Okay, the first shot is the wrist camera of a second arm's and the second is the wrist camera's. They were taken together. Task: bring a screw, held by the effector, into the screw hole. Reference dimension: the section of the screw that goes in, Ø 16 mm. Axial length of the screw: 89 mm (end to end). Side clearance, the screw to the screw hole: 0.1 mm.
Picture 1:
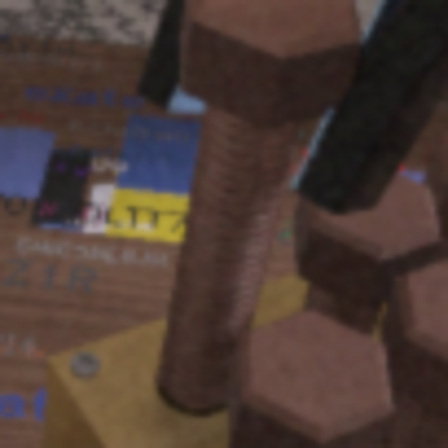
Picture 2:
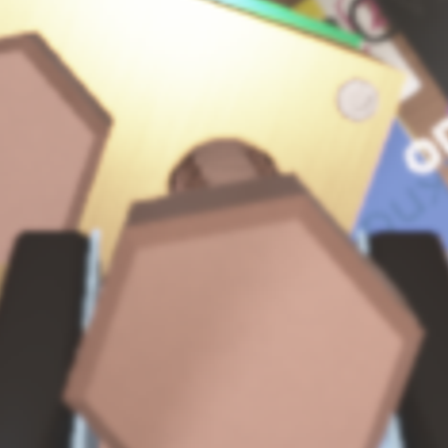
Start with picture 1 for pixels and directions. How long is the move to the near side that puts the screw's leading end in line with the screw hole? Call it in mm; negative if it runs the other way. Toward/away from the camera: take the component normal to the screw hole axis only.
0
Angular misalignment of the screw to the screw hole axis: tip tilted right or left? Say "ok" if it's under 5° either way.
ok
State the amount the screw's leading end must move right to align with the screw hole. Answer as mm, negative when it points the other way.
0
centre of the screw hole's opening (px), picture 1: [196, 384]
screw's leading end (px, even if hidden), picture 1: [197, 379]
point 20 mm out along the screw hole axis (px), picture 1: [210, 314]
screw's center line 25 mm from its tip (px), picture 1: [216, 290]
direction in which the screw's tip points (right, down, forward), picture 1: [-0.06, 0.62, 0.78]
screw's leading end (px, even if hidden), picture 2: [225, 194]
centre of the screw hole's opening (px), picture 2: [225, 192]
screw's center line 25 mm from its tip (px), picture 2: [228, 226]
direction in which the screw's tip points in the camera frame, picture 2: [0.01, -0.08, 1.00]
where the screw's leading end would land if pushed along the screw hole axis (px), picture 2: [225, 192]
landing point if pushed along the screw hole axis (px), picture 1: [196, 384]
